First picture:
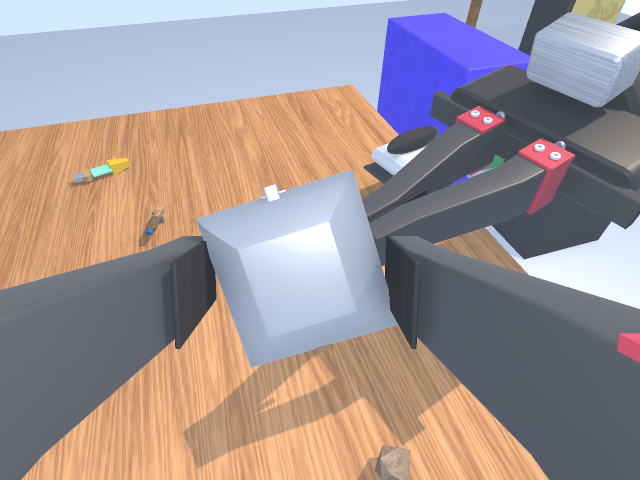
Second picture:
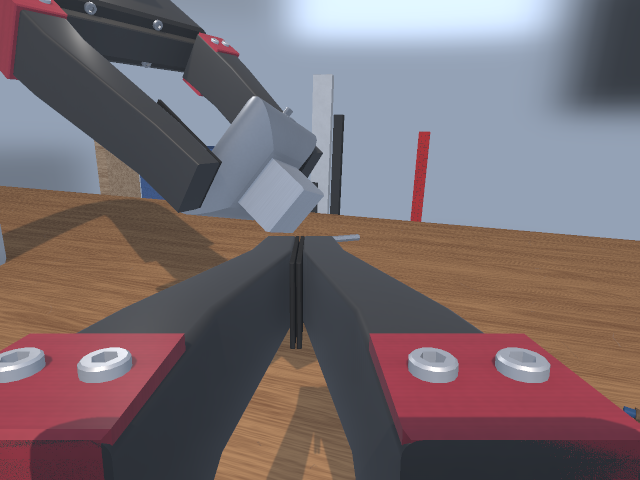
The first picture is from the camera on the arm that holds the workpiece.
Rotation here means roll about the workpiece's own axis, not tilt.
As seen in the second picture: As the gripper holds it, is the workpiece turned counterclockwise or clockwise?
Clockwise
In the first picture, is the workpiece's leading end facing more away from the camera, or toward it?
Away
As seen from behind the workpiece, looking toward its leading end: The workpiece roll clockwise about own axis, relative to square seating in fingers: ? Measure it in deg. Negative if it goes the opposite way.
-17.6
